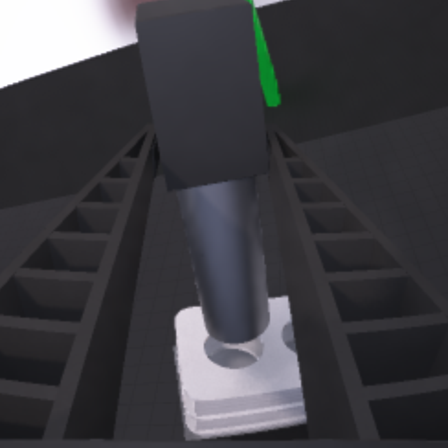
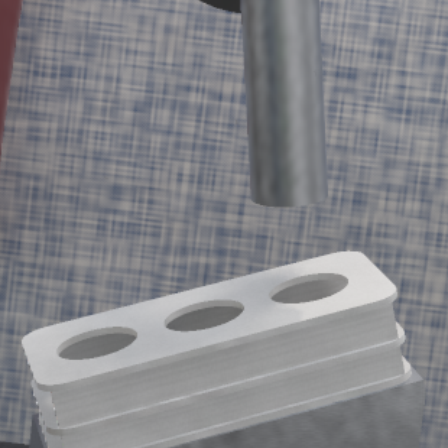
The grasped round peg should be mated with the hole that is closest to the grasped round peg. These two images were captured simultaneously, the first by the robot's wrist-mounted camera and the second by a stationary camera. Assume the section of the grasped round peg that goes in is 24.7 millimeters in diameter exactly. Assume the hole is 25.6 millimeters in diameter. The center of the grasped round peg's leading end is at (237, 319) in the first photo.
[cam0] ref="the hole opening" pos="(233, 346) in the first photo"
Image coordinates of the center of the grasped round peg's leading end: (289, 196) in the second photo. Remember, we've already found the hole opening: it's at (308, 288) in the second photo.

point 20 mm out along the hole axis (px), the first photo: (235, 314)
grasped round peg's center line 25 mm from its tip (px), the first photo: (229, 271)
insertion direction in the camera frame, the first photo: [0.00, 0.92, 0.39]
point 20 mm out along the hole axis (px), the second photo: (297, 228)
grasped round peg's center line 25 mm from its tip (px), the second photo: (285, 120)
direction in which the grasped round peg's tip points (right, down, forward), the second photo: [0.04, 0.98, 0.19]
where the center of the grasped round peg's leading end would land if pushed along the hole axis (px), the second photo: (305, 277)
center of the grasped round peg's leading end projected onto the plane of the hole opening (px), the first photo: (234, 364)

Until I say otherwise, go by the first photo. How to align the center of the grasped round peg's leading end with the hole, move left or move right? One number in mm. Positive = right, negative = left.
-1

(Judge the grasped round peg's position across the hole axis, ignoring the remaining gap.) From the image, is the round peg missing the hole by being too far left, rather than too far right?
No

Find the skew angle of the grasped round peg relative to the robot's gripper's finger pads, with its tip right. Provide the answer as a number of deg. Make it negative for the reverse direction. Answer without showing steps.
+8

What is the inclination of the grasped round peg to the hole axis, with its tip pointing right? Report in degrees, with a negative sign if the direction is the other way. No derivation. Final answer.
+8

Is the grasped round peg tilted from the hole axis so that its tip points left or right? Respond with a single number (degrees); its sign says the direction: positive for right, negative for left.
+8

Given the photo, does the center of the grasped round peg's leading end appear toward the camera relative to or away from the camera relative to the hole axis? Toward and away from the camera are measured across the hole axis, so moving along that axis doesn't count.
toward

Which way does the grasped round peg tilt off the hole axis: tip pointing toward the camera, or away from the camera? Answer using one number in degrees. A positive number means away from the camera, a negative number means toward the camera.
+1

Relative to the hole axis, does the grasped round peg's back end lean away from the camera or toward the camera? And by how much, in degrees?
toward, 1 deg
